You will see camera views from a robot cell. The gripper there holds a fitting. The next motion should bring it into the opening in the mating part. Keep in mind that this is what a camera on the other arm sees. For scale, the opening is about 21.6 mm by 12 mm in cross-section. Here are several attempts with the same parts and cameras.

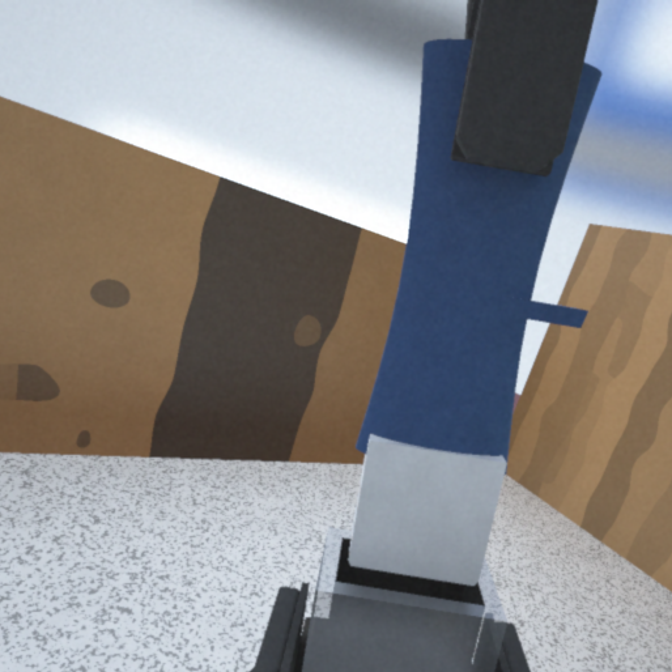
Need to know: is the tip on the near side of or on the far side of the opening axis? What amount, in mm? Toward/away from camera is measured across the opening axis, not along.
0.0 mm
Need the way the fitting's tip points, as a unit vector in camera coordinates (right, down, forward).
[-0.16, 0.96, 0.21]
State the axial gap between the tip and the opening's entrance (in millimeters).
1.9 mm

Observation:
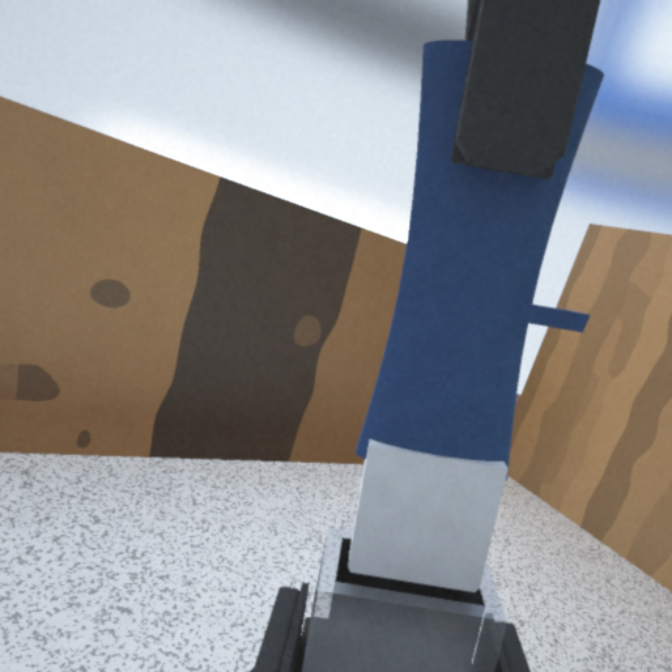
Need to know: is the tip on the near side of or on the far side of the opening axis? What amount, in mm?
Near side, 0.8 mm
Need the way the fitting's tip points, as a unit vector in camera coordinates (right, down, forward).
[-0.16, 0.96, 0.21]
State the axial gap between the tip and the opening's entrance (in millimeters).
1.4 mm

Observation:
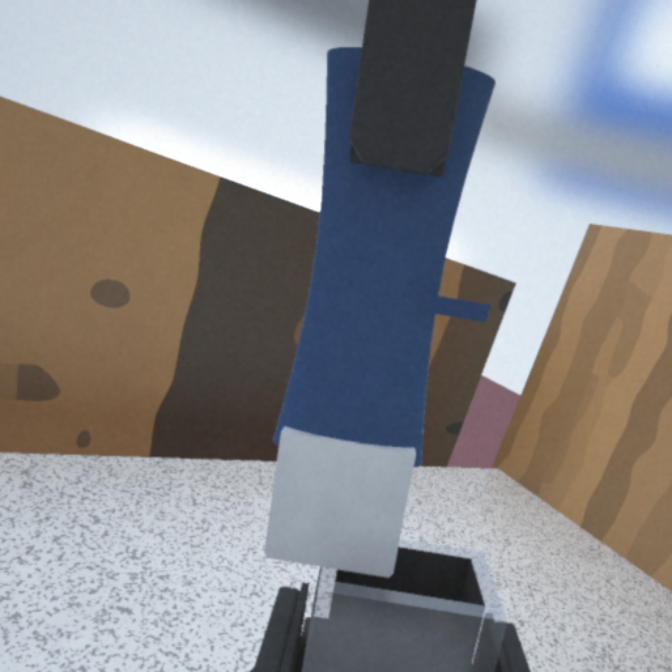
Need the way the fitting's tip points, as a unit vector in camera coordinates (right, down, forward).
[-0.17, 0.97, 0.17]
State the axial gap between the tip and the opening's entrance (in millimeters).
0.3 mm

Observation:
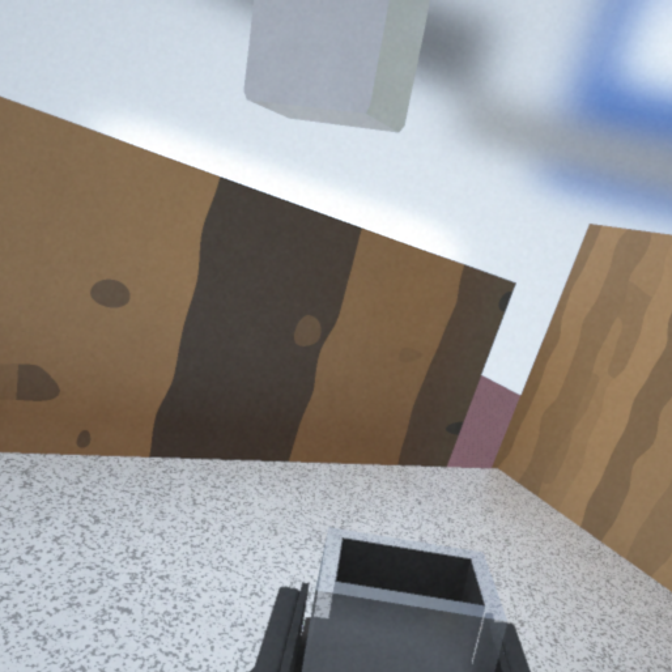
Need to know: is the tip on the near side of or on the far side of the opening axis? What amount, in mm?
Far side, 0.8 mm
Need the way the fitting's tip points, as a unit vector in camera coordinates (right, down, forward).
[-0.20, 0.93, 0.29]
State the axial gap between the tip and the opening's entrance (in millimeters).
61.4 mm

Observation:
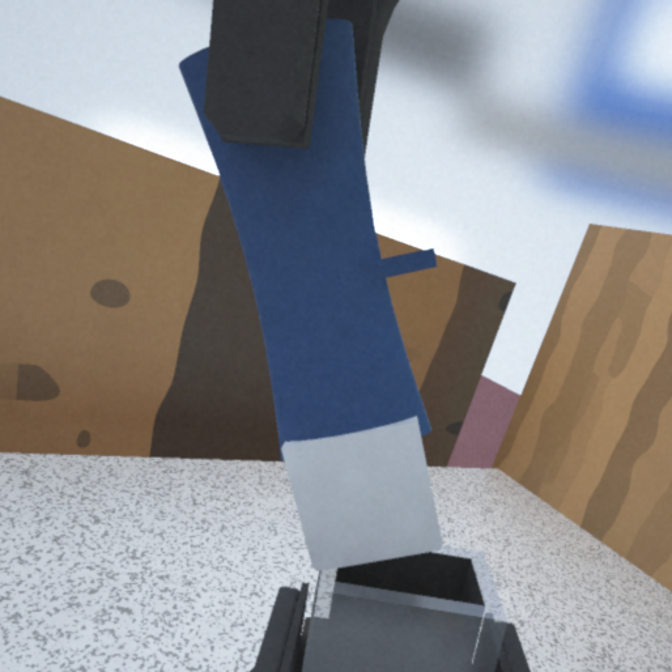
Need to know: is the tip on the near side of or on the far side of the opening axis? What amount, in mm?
Near side, 0.9 mm
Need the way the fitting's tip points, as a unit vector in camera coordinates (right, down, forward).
[0.21, 0.96, 0.20]
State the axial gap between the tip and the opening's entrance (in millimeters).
3.5 mm
